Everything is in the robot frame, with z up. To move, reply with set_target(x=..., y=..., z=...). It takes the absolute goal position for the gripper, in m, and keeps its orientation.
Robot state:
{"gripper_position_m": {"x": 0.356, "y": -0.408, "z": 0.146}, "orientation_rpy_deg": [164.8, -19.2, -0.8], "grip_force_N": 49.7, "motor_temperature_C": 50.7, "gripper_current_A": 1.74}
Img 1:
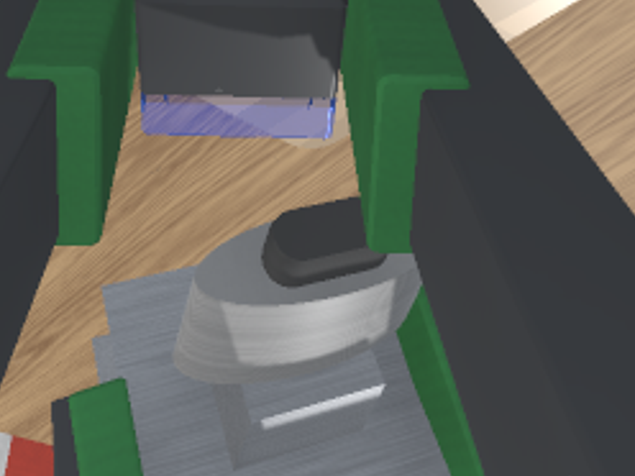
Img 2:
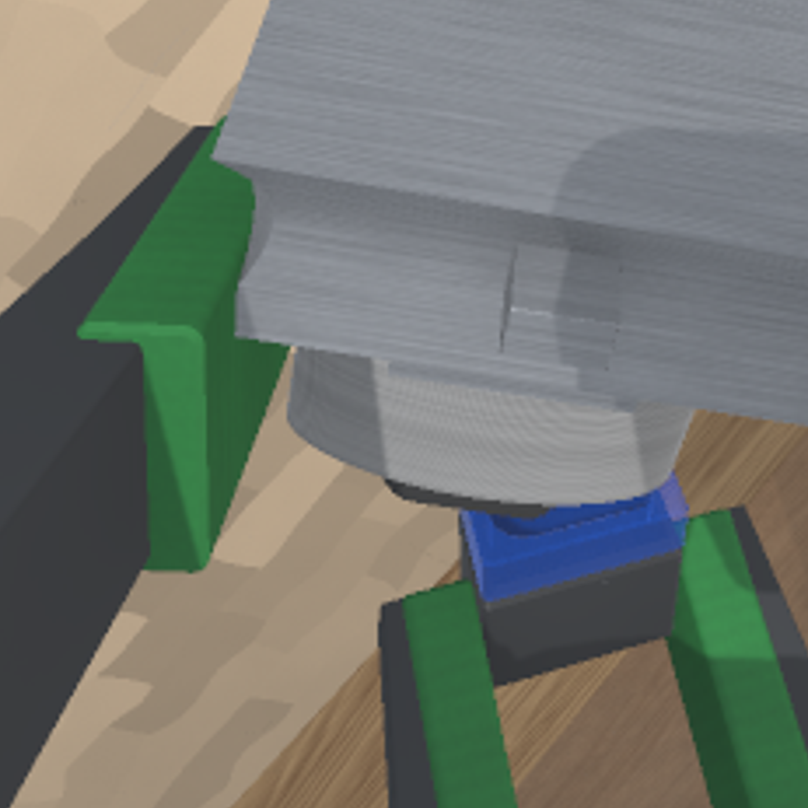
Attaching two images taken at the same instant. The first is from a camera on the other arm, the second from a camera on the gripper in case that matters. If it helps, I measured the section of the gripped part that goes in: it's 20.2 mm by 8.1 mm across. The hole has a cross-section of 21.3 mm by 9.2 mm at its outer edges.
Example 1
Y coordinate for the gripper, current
-0.408

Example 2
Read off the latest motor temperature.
50.7 C
